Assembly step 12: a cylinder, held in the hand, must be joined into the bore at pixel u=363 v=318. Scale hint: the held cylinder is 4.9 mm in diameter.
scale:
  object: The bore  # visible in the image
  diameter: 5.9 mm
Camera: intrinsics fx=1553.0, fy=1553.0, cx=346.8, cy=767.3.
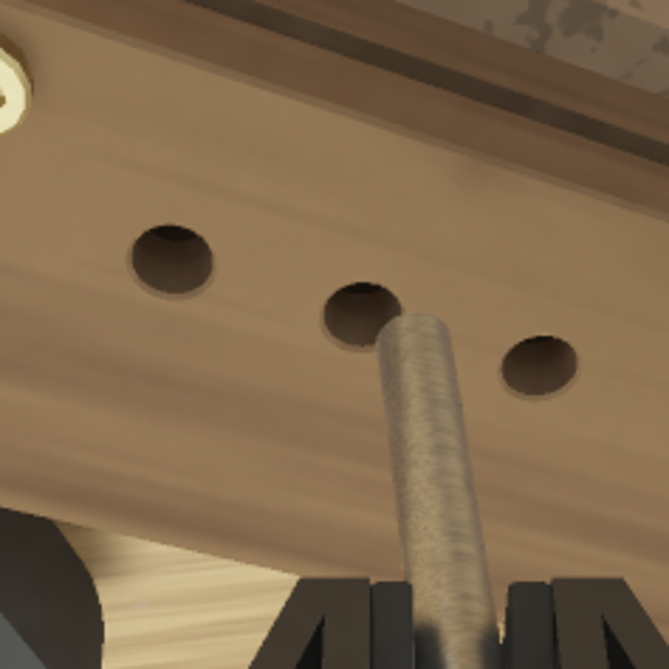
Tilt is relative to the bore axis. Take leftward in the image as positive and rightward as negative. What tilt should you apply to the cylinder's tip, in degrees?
-3°

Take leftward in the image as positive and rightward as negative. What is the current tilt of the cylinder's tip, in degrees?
3°

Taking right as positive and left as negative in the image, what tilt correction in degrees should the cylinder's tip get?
3°

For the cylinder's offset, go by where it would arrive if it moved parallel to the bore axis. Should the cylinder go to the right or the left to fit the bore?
It should go to the left.

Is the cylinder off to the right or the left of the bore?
It's off to the right.

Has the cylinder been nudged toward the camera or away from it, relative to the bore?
Toward it
